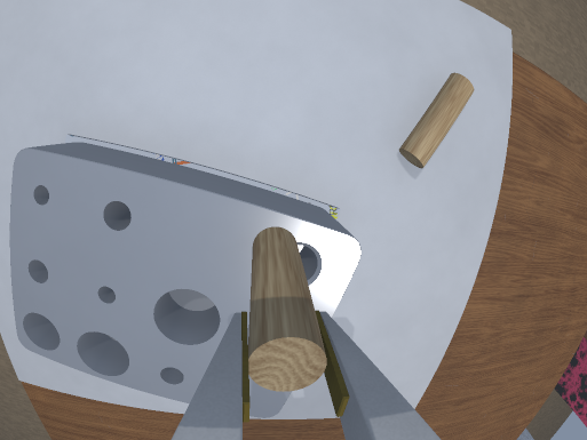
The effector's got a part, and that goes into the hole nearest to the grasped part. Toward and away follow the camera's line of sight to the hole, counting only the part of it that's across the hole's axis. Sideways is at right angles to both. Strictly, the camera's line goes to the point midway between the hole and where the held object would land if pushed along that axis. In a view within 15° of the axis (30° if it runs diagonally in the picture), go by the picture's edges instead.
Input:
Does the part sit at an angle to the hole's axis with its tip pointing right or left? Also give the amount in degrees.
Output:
right, 4 deg
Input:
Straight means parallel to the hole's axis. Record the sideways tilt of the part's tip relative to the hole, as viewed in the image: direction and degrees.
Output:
Right, 4°
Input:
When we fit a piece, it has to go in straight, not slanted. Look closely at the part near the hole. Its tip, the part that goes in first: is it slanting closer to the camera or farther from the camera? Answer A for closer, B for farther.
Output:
A
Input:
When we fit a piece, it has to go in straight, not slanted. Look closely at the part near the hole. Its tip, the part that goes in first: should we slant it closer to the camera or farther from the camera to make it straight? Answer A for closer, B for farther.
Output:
B
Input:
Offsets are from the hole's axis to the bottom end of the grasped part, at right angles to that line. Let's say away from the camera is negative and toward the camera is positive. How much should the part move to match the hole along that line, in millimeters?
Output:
-15 mm
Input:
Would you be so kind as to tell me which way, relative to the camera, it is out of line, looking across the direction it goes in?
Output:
Toward the camera
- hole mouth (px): [297, 266]
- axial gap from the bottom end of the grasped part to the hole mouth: 0.1 cm
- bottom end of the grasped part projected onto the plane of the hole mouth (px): [274, 246]
